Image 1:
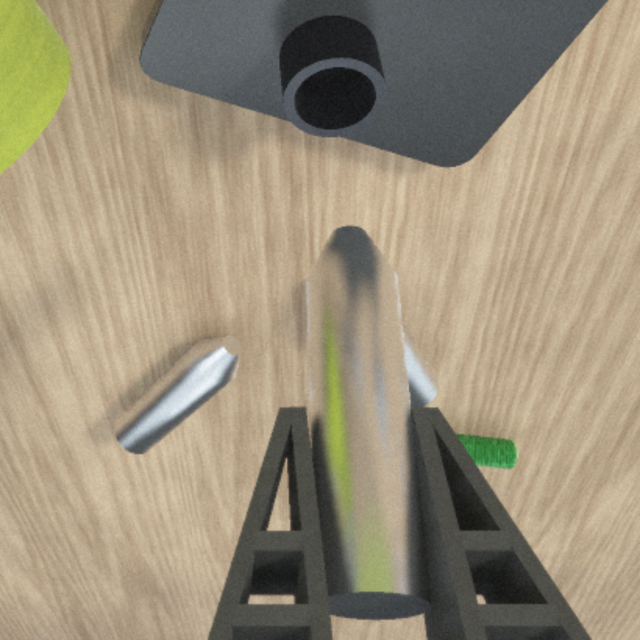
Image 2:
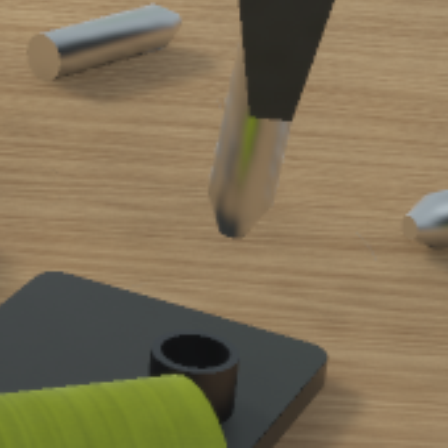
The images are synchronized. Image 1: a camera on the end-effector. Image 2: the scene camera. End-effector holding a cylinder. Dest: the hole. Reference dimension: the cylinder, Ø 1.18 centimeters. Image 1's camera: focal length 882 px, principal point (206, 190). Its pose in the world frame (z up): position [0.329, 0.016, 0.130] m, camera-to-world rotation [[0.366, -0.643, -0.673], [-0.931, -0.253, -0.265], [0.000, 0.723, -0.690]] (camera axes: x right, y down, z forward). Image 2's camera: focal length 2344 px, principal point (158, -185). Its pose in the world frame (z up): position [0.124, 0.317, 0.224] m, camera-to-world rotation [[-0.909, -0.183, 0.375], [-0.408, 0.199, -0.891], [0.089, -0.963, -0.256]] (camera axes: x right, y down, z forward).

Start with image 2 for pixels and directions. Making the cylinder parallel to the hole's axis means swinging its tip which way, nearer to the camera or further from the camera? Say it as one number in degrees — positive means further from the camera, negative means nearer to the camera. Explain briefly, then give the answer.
If it were straight, the cylinder would be seen about 65° from end-on
It's seen about 63° from end-on
Its back end leans 65 - 63 = 2° nearer to the camera, so its tip points further from the camera
Final answer: -2
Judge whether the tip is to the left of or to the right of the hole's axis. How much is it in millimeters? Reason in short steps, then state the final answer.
Tip at (232, 231), hole at (195, 351)
Gap along the axis ≈ 23.5 mm
Pushed straight in, it lands at (219, 353)
Its miss has a component of 24.4 px to the right
Scale that way ≈ 5.69 px/mm
Offset = 24.4 / 5.69 = 4.3 mm
Final answer: 4.3 mm right
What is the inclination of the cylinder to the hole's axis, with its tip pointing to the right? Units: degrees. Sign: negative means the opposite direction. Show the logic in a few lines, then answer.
Tip at (232, 231)
20 mm back along its center line: (255, 127)
If it were straight, that would be at (243, 123)
The difference has a component of 11.5 px to the right
At about 5.86 px/mm, that's 11.5 / 5.86 = 2.0 mm
Its back end leans asin(2.0 / 20) = 6° that way, so its tip points to the left
Final answer: -6
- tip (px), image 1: (348, 236)
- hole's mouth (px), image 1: (334, 99)
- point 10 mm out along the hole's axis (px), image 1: (342, 145)
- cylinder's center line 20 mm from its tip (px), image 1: (357, 370)
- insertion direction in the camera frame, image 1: [0.00, -0.72, 0.69]
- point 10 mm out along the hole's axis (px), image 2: (200, 299)
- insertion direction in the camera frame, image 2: [-0.09, 0.96, 0.26]
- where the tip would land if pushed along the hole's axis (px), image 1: (331, 120)
